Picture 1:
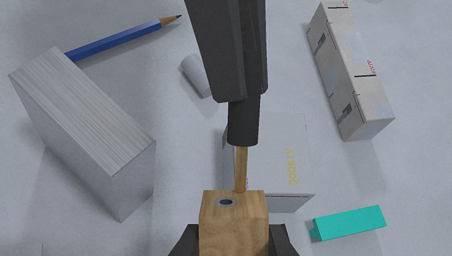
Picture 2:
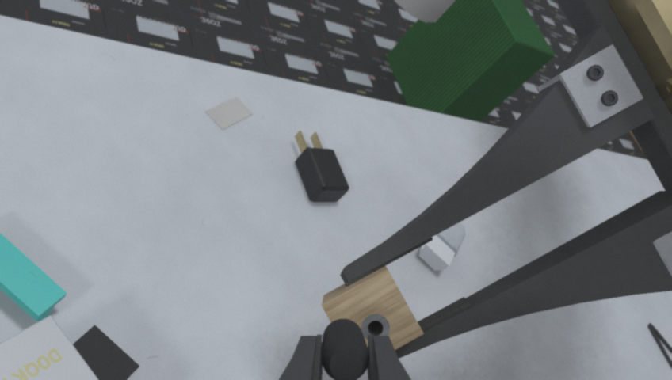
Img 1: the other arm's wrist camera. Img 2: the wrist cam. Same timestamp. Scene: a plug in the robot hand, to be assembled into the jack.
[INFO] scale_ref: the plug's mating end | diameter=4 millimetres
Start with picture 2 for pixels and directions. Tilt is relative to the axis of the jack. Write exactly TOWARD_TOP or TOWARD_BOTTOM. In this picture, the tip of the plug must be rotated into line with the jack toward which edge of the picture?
TOWARD_TOP
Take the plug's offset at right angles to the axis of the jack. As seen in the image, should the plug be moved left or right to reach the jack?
Right
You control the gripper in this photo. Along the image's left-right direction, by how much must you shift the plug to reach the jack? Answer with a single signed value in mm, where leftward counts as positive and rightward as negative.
-9.5 mm
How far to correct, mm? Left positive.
-9.5 mm
